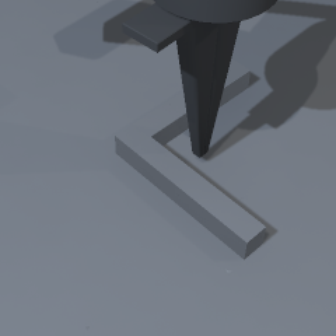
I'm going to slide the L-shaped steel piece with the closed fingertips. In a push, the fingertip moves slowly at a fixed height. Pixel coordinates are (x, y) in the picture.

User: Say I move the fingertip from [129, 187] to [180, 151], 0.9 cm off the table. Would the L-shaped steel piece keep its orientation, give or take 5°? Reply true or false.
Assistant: true
